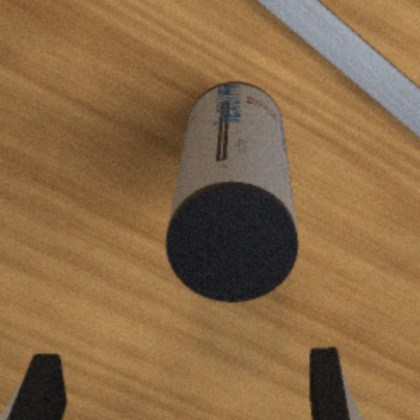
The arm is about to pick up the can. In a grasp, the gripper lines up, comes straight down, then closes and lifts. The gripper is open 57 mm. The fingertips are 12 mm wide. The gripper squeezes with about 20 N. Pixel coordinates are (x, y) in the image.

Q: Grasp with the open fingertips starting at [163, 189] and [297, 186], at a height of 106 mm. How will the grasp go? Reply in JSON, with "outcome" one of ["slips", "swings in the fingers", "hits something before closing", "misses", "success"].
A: {"outcome": "success"}
